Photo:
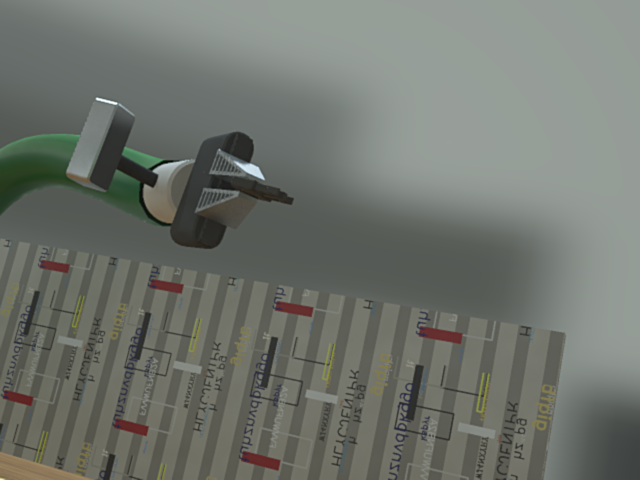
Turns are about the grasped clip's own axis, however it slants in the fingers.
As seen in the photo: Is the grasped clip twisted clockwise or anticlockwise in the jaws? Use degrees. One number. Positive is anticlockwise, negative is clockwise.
+1
